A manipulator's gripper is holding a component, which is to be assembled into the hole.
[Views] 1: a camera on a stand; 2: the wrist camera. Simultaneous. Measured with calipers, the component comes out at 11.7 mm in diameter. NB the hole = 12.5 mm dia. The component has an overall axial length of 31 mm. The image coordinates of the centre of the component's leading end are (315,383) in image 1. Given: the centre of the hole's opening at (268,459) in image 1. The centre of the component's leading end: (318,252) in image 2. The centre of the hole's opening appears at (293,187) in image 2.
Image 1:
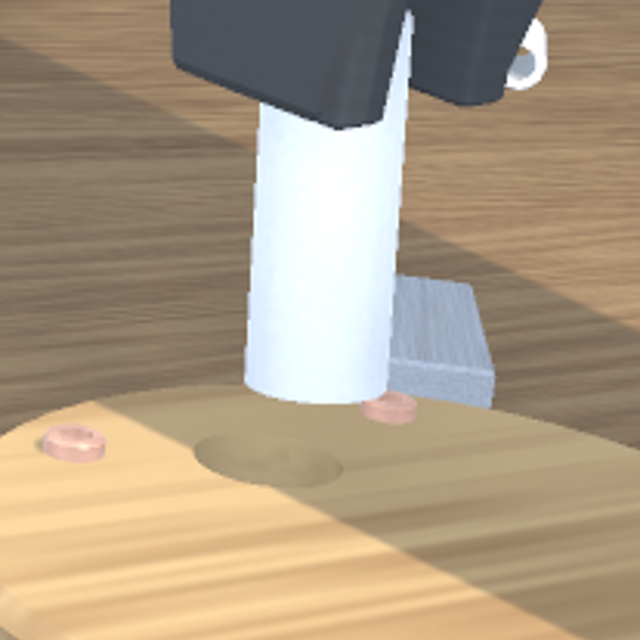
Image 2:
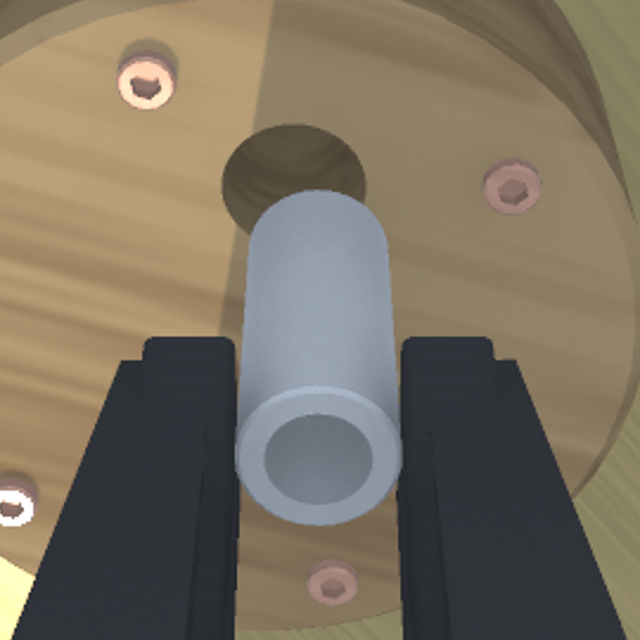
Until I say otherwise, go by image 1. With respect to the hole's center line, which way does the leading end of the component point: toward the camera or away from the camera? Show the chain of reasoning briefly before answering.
Leading end at (315,383)
20 mm back along its center line: (331,142)
If it were straight, that would be at (349,146)
The difference has a component of 2.6 px away from the camera
At about 2.73 px/mm, that's 2.6 / 2.73 = 1.0 mm
Its tail end leans asin(1.0 / 20) = 3° that way, so its leading end points toward the camera
Final answer: Toward
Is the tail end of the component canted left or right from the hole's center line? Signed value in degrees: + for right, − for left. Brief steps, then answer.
Leading end at (315,383)
20 mm back along its center line: (331,142)
If it were straight, that would be at (349,146)
The difference has a component of 18.6 px left
At about 12.51 px/mm, that's 18.6 / 12.51 = 1.5 mm
Its tail end leans asin(1.5 / 20) = 4° that way, so its leading end points right
Final answer: -4
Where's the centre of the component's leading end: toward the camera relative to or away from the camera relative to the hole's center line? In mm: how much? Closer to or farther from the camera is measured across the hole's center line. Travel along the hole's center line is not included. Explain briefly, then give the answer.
Image 1: leading end at (315,383), hole at (268,459)
Image 2: leading end at (318,252), hole at (293,187)
Let g be the gap along the axis, d the offset away from image 1's camera, and s the offset to the right in image 1
s ≈ 3.0 mm
In image 1 it looks 6.7 mm out along the axis: 0.94 g + 0.34 d = 6.7
In image 2 it looks 2.2 mm across the axis (right is positive): 0.83 d + 0.56 s = 2.2
Solving: g = 6.9 mm, d = 0.6 mm
Final answer: Away, 0.6 mm
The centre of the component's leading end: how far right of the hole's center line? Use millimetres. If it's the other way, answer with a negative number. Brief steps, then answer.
Leading end at (315,383), hole at (268,459)
Gap along the axis ≈ 6.9 mm
Pushed straight in, it lands at (304,462)
Its miss has a component of 36.4 px right
Scale that way ≈ 12.08 px/mm
Offset = 36.4 / 12.08 = 3.0 mm
Final answer: 3.0
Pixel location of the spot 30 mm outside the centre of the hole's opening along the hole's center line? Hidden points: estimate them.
(316,104)
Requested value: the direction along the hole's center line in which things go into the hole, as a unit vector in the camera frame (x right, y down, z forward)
[-0.14, 0.95, 0.29]
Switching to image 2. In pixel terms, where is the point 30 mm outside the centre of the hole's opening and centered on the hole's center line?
(289,399)
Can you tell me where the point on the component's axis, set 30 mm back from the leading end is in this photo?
(318,453)
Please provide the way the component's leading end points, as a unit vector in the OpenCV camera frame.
[0.01, -0.46, 0.89]
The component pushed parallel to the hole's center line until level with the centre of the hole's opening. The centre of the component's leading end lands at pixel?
(318,209)
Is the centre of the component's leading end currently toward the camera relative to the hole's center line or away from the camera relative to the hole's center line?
Away
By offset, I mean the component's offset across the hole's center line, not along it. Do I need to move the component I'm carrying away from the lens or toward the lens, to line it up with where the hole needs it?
I need to move it toward the lens.
